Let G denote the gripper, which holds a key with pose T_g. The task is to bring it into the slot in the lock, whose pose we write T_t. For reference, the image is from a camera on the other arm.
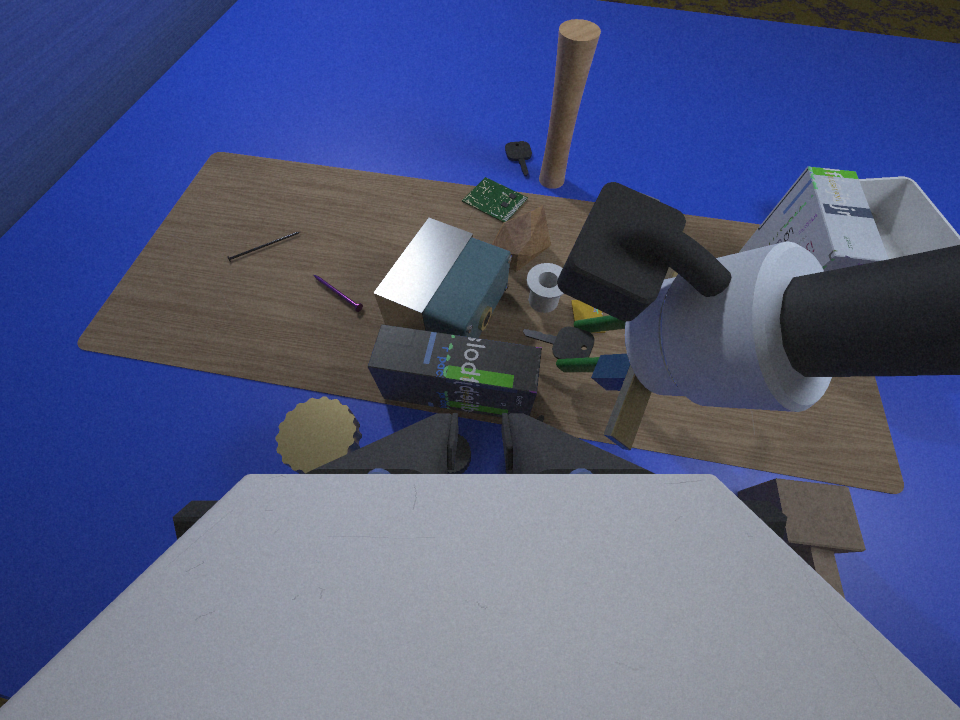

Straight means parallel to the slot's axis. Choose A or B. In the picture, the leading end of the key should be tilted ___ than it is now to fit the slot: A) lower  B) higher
B
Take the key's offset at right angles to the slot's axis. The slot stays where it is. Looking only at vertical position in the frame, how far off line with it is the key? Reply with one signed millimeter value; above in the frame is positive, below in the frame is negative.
+2 mm
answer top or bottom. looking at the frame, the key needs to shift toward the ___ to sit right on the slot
bottom
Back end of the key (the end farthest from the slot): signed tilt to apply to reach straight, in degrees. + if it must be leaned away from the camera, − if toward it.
9°
